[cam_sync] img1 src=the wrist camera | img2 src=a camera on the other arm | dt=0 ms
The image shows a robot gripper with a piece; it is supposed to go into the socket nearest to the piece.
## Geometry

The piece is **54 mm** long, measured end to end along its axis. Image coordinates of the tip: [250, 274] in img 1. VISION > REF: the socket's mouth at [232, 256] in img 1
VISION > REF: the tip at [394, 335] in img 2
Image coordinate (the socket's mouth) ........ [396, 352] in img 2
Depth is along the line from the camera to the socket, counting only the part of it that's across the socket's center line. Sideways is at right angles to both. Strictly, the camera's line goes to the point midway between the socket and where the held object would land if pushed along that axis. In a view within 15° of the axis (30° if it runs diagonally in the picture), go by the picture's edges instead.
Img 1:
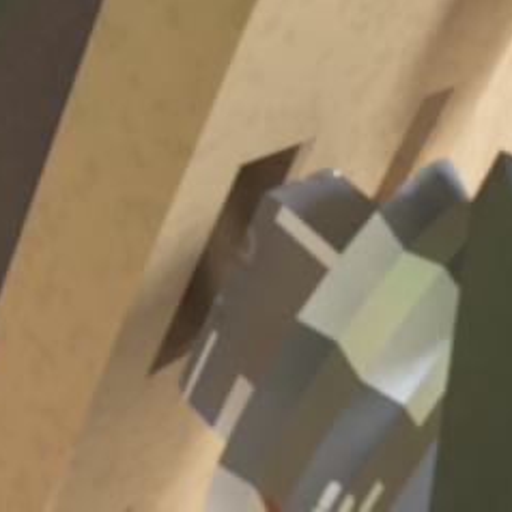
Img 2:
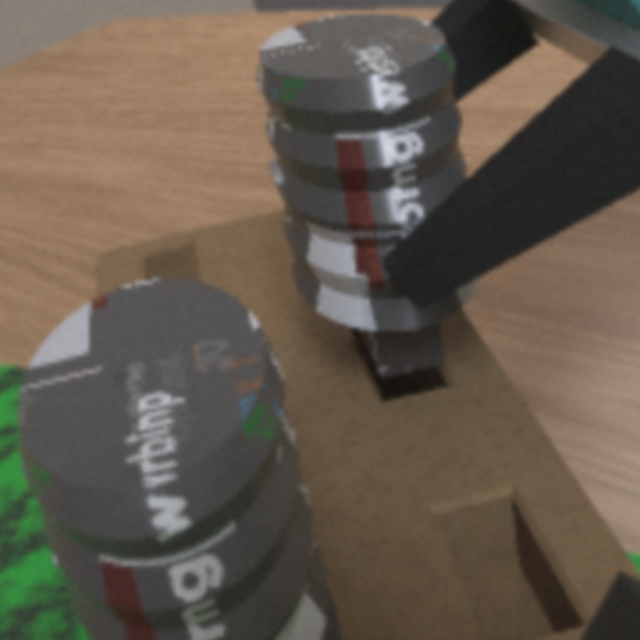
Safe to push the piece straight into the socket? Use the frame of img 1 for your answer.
Yes. It's lined up and straight, so guide it straight in.
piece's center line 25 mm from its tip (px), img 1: [398, 416]
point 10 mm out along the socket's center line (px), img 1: [287, 309]
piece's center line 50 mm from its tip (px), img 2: [352, 65]
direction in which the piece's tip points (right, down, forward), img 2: [0.09, 0.84, 0.53]
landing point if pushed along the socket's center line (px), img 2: [396, 352]
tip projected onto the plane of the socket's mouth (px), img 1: [231, 256]
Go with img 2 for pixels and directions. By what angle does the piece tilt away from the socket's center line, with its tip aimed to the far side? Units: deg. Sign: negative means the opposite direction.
0
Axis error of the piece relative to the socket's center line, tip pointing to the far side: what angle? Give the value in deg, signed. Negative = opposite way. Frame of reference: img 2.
0
